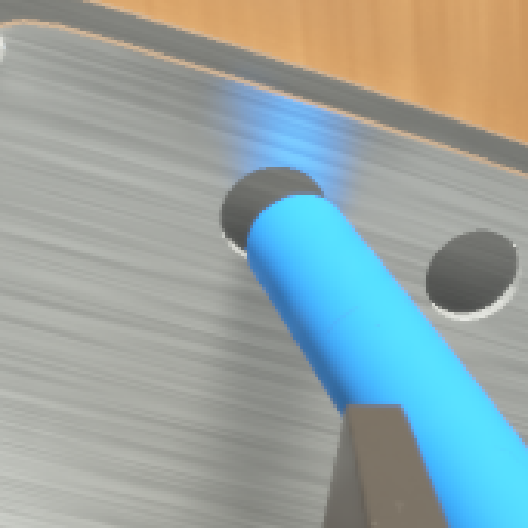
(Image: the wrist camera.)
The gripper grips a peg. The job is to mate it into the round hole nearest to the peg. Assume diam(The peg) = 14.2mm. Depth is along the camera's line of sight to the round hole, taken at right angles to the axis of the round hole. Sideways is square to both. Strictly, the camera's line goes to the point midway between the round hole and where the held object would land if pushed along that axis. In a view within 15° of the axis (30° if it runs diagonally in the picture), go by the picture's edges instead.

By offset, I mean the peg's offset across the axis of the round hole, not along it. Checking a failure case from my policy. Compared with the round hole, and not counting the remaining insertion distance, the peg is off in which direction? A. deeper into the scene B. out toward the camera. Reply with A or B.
A

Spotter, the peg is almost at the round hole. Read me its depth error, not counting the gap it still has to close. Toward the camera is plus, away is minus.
-3.7 mm

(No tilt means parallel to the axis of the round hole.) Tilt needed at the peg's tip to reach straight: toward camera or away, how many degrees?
Away, 4°

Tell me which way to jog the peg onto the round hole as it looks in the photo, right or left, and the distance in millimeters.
Left, 1.5 millimeters

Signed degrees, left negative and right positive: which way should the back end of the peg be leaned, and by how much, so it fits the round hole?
-9°

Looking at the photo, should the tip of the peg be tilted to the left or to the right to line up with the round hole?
To the right.
